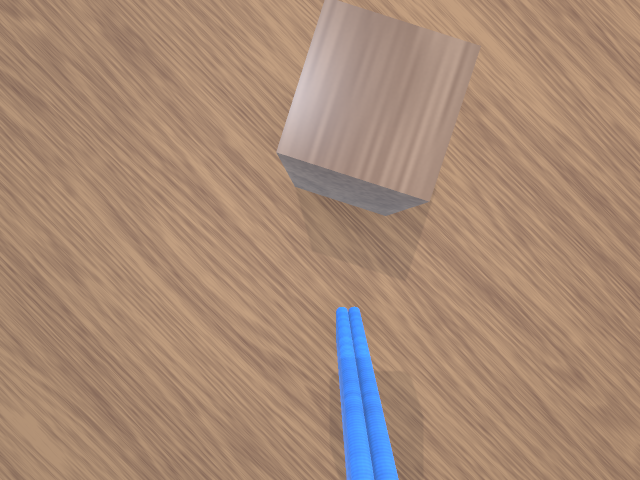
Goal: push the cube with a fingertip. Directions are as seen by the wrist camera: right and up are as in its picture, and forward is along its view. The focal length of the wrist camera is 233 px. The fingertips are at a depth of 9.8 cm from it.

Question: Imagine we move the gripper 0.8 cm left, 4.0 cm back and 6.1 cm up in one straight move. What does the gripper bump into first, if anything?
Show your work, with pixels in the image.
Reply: Path of the gripper's tip: [347, 322] to [332, 133]
Height above the table: 0.4 cm to 4.3 cm
After 5.2 cm, a finger hits the cube at [350, 180].
Answer: The cube

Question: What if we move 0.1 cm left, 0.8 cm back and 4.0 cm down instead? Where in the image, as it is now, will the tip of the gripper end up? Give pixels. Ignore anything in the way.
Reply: [347, 435]
